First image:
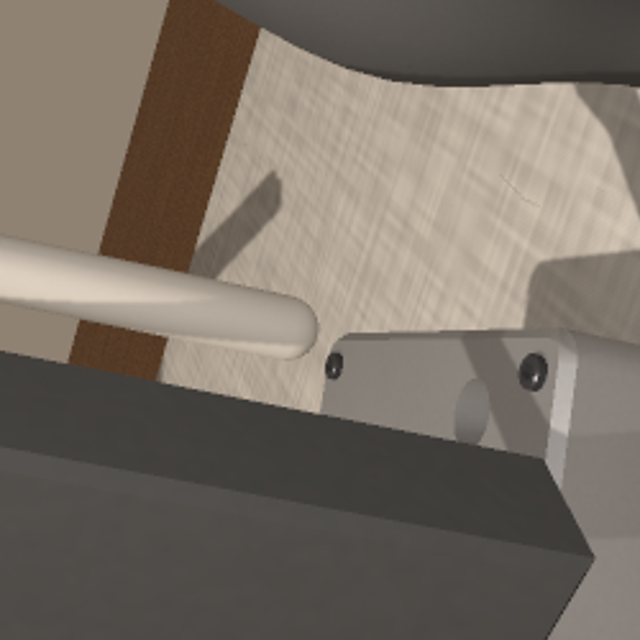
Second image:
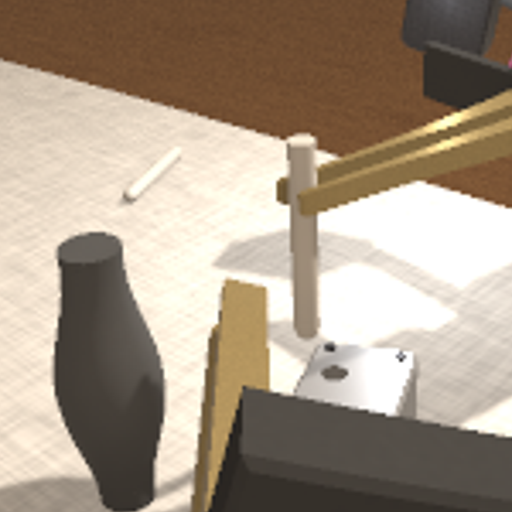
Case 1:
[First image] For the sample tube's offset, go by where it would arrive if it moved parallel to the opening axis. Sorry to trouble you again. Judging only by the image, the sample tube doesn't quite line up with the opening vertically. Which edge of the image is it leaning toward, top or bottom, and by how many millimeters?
Top, 5.8 mm
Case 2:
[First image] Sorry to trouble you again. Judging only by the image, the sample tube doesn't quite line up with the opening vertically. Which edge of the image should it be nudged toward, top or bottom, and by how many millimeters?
Bottom, 5.8 mm
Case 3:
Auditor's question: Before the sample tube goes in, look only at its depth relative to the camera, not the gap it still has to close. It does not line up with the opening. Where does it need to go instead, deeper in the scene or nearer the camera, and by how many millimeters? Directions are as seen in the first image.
Nearer the camera, 8.6 mm
